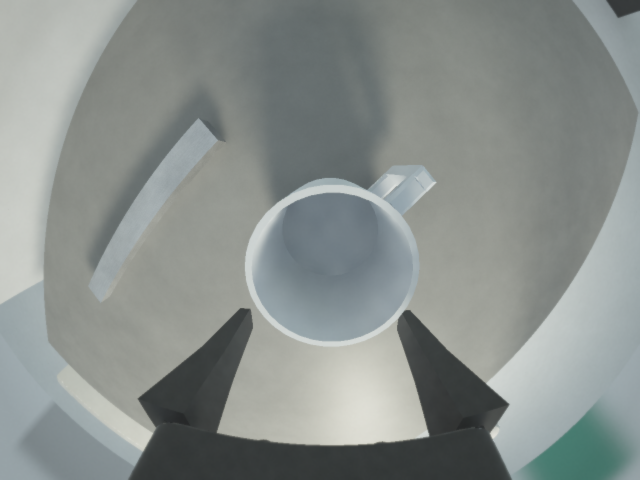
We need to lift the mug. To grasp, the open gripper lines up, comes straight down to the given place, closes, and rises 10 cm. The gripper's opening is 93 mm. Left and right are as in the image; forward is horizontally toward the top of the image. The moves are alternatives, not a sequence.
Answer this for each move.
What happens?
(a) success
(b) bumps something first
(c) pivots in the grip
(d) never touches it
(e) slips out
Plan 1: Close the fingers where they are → e
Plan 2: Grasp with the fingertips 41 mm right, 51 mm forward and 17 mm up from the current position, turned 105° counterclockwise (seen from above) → e
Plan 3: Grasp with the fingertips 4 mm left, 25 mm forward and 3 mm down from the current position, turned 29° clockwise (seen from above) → a
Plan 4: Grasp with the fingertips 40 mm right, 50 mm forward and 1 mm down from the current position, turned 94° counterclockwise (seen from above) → a
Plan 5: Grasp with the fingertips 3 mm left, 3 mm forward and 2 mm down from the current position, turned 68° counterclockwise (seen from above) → a
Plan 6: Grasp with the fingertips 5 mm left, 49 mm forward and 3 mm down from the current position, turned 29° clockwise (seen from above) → b
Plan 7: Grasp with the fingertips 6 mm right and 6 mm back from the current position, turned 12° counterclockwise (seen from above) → e
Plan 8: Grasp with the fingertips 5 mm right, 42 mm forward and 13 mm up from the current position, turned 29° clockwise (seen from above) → a
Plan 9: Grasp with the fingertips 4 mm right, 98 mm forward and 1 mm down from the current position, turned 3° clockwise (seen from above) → b
